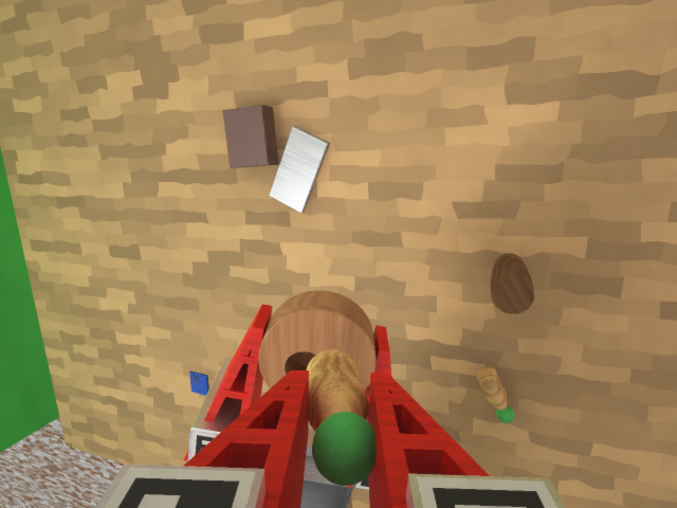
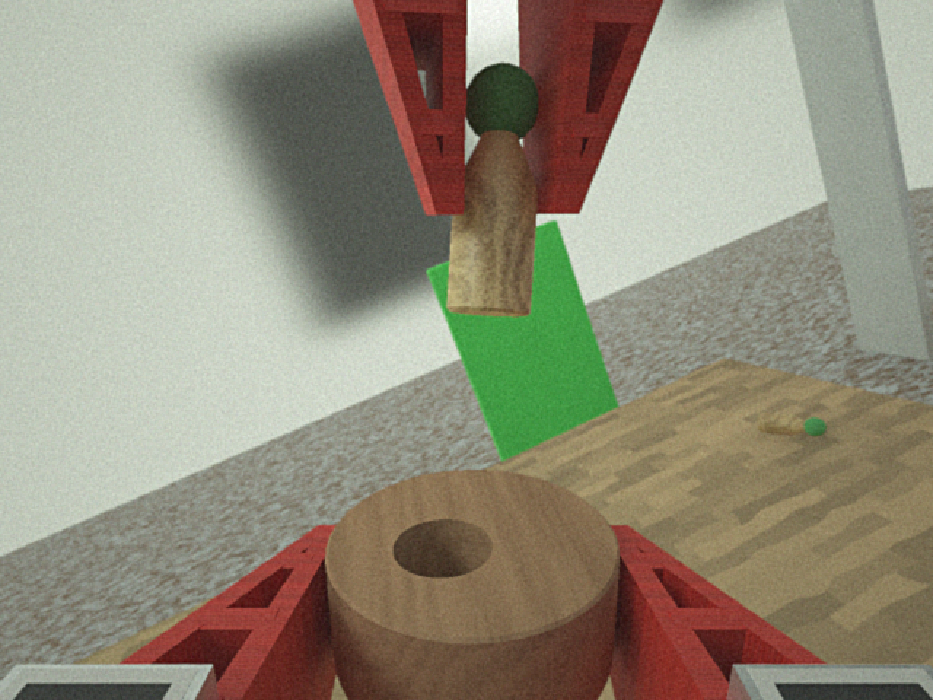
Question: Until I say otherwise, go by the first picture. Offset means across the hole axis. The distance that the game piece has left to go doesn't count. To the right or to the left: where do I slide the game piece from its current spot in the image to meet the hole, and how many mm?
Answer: To the left, 8.4 mm
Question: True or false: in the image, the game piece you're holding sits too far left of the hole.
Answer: False
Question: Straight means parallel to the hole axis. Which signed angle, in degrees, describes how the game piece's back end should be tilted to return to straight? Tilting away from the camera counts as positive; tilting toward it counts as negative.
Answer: +13°
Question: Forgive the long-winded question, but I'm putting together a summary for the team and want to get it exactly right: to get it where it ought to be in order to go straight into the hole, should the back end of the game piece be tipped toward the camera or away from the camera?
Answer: Away
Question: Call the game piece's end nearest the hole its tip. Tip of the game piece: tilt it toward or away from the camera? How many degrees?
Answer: Toward, 13°
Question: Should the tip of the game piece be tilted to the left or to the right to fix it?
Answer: The tip should be tilted to the right.
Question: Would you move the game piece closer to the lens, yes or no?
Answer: No
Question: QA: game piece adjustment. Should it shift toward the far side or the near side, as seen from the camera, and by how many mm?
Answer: Far side, 20.0 mm
